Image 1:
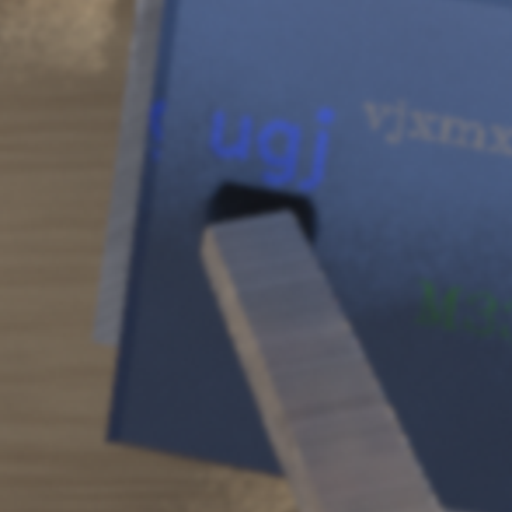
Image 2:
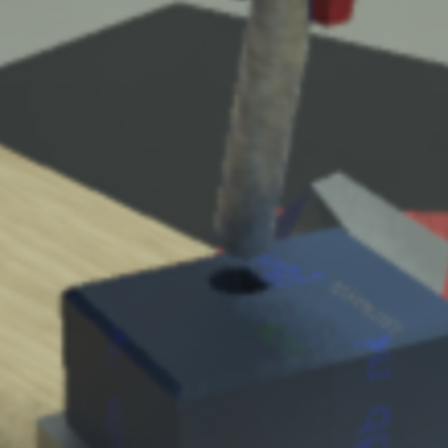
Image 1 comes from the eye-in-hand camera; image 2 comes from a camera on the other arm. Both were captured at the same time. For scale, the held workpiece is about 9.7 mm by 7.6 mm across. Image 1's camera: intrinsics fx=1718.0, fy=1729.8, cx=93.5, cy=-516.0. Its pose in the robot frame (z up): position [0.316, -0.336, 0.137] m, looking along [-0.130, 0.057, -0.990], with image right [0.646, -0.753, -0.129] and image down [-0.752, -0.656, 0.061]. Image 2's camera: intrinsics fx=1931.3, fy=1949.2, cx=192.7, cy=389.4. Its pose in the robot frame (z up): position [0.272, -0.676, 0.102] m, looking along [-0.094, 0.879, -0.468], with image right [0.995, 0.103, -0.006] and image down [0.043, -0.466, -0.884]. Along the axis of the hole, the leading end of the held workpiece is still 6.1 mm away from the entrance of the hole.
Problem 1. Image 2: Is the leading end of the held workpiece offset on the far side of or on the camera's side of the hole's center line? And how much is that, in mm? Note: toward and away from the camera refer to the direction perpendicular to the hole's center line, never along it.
1.3 mm to the far side

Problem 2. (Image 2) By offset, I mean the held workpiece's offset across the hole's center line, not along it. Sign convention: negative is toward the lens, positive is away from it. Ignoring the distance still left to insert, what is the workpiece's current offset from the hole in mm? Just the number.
1.3

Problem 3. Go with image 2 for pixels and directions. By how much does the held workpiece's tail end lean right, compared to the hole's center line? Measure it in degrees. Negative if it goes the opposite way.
+8

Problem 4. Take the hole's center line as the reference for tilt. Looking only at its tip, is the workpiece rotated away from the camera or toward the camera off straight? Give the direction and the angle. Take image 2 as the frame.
Away from the camera, 14°

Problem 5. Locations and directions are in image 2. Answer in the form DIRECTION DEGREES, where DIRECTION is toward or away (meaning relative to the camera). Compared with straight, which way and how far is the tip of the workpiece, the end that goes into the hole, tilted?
away 14

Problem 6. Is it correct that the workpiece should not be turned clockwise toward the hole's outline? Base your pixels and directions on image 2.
No

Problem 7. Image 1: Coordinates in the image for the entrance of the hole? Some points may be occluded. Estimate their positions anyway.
(261, 222)

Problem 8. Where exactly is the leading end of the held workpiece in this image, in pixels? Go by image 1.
(250, 242)

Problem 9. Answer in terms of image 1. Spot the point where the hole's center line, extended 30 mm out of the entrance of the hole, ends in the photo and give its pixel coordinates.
(250, 398)

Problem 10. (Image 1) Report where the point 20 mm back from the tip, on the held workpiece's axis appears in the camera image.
(305, 367)

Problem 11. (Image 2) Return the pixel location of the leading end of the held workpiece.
(242, 241)

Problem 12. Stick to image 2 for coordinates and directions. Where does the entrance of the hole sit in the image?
(240, 279)

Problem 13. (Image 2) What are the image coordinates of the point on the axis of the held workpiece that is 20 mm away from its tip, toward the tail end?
(259, 140)

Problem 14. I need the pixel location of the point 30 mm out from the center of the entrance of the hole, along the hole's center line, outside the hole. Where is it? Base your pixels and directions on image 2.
(241, 104)

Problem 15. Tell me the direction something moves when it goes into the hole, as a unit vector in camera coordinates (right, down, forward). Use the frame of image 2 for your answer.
[0.01, 0.88, 0.47]

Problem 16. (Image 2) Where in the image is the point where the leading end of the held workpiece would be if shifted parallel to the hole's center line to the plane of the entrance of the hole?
(241, 276)

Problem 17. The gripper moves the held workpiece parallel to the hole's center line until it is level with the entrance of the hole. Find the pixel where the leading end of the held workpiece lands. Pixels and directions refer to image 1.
(252, 212)
